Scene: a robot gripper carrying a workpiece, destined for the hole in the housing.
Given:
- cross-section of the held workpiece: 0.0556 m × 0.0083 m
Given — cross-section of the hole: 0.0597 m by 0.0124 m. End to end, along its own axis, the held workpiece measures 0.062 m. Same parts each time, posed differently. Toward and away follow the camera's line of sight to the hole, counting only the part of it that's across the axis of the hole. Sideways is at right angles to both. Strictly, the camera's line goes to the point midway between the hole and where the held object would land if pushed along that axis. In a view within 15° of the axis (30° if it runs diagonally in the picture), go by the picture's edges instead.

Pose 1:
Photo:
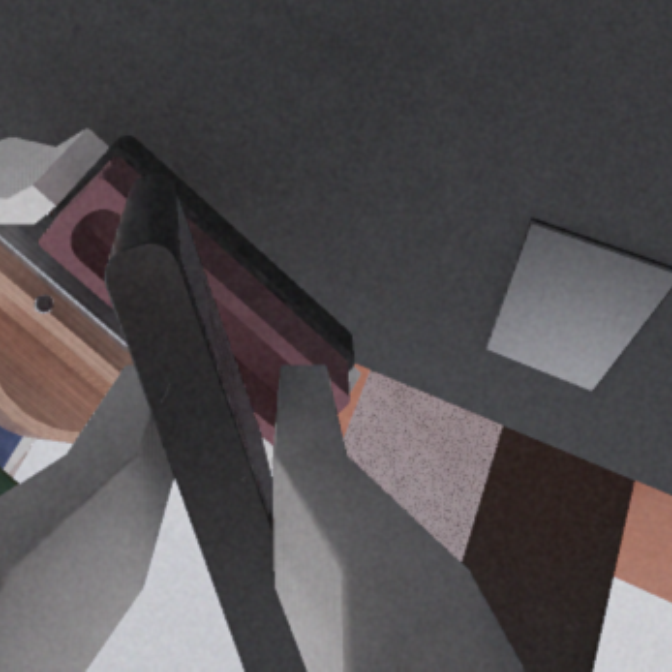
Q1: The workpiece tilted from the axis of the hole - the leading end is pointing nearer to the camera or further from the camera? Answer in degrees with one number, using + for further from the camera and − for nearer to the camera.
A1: 13.9

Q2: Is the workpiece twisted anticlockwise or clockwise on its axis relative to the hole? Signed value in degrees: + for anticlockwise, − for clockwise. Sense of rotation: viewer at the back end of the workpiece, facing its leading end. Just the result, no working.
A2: -27.8

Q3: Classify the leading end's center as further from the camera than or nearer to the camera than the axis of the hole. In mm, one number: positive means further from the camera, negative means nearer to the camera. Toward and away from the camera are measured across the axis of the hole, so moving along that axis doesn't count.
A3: -4.9

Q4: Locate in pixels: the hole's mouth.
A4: [197, 323]

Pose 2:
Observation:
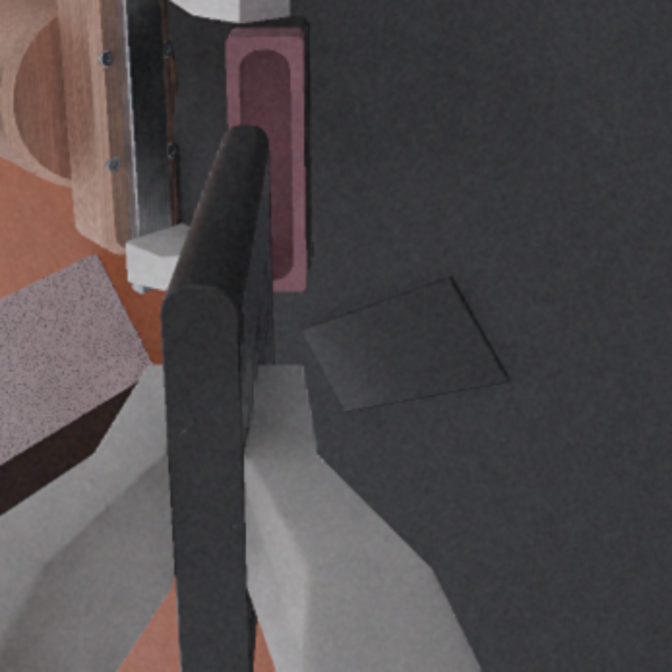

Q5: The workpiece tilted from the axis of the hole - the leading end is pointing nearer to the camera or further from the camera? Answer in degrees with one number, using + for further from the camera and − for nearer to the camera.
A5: 0.0

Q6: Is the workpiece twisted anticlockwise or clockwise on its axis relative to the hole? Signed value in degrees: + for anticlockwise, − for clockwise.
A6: 0.0

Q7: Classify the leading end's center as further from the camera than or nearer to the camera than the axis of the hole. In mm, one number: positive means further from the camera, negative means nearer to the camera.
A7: 0.0

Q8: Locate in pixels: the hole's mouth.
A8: [267, 168]

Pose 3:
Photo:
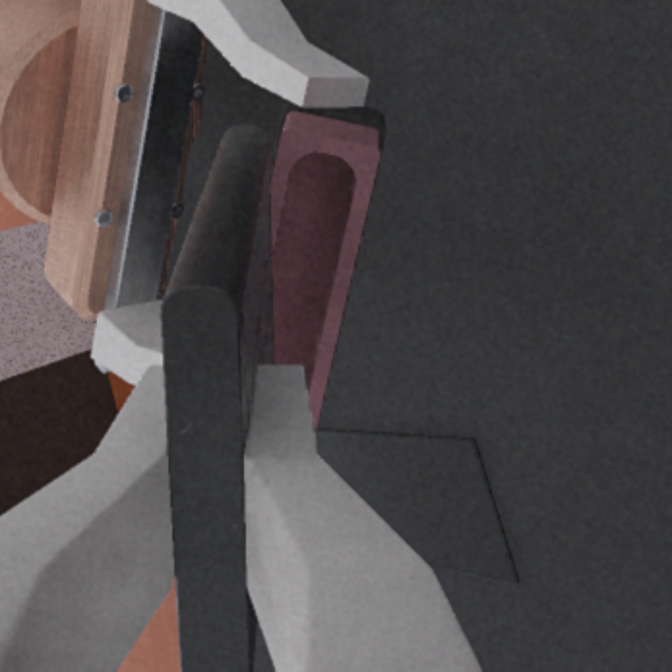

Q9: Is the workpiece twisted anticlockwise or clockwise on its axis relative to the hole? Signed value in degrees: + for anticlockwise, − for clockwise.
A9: 12.1

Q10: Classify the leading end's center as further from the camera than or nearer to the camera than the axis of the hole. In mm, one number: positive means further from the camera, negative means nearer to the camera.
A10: -7.1

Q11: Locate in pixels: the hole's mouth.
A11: [296, 300]

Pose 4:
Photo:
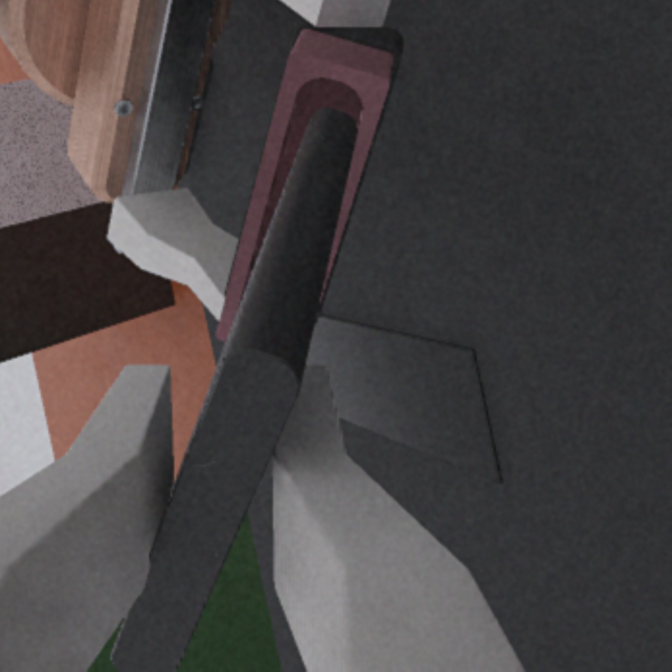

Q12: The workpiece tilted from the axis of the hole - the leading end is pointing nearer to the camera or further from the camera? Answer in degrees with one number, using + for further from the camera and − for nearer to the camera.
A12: -0.3

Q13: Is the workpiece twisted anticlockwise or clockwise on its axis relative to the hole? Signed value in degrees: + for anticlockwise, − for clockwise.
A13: -4.6

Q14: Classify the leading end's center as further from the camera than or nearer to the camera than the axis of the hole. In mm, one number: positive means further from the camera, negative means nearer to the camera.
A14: -1.9

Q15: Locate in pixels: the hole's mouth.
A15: [295, 219]

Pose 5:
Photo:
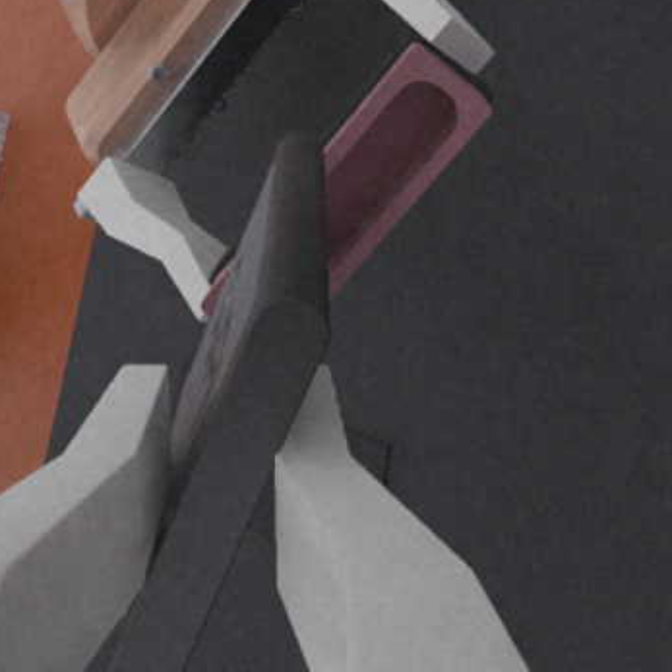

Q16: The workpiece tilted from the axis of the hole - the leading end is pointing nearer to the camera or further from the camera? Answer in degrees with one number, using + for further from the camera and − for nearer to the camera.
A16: -2.8

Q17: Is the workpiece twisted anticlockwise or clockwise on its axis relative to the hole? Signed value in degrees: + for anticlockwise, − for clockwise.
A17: 17.0

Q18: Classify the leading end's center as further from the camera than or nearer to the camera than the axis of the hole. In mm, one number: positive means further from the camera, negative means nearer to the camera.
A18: 14.3

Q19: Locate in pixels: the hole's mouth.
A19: [340, 212]

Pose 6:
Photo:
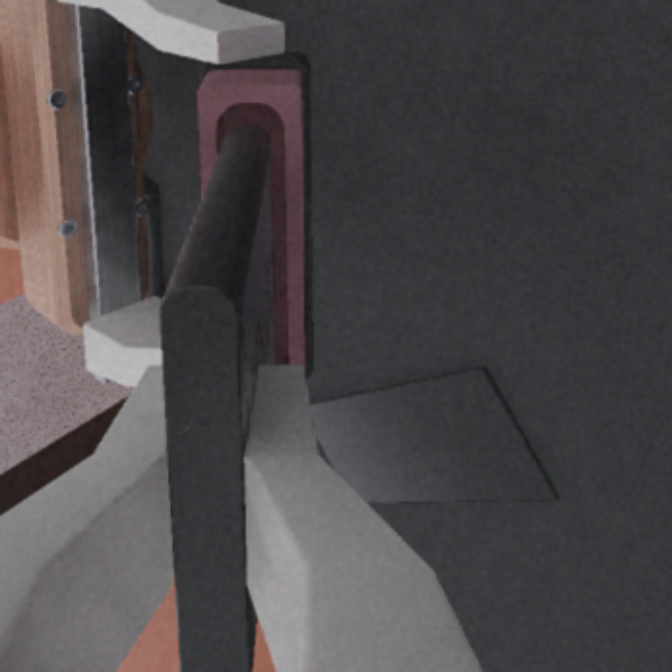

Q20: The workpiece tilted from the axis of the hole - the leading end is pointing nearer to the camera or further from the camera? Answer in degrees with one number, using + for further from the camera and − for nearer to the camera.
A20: -0.2

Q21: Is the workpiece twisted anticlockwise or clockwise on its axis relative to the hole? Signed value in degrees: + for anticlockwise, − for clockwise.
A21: 0.0

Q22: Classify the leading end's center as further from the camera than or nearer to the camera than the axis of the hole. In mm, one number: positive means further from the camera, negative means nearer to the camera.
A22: 0.5

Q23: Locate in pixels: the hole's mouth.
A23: [253, 257]

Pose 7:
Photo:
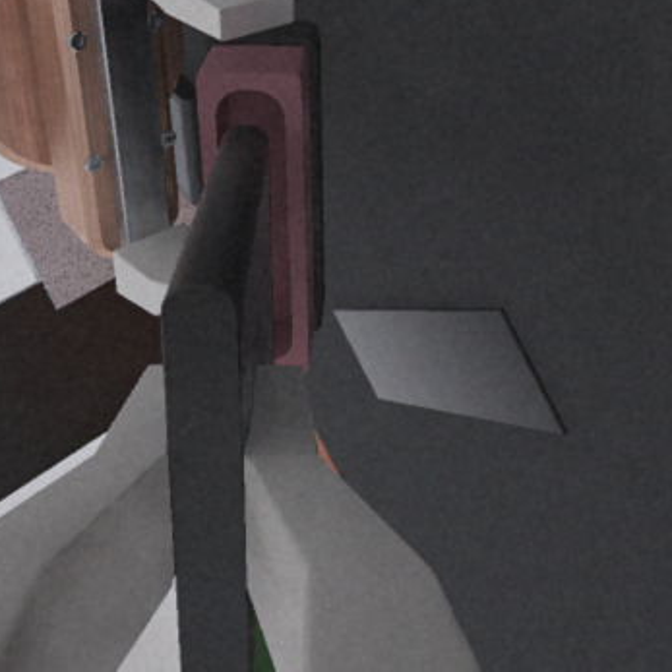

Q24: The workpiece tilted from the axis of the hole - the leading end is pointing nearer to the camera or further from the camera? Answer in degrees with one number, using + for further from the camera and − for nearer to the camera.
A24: 11.6

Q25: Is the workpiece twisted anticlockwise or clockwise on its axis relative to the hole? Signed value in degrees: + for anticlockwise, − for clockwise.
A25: 0.0

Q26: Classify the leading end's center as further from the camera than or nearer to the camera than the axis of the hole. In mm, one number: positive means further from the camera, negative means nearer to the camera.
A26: 2.7

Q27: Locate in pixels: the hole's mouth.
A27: [256, 235]

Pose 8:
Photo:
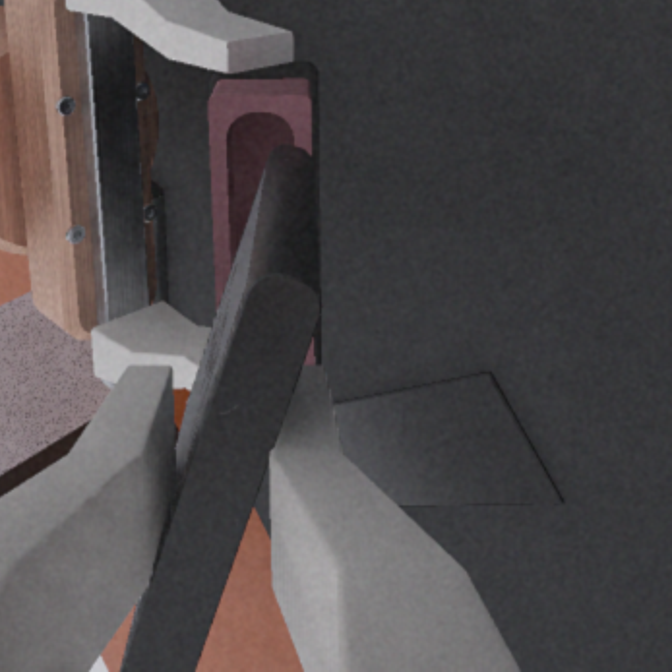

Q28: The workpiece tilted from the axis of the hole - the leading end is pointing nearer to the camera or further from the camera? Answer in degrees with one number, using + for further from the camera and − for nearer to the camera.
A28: 4.3

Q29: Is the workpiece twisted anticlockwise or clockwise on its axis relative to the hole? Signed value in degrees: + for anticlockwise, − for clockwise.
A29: -18.9

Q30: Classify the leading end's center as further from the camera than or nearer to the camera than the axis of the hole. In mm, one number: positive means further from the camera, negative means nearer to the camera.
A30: 2.0

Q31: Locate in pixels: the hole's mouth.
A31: [263, 265]
